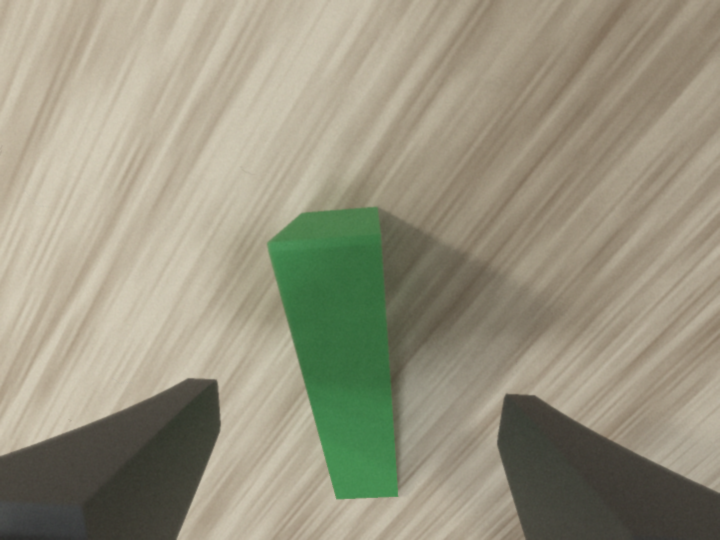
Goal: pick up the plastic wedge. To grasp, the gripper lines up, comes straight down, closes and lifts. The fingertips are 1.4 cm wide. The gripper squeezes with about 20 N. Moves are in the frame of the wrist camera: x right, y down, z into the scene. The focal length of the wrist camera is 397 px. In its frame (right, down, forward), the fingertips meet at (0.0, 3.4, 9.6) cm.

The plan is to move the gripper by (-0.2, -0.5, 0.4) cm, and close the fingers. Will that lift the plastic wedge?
No
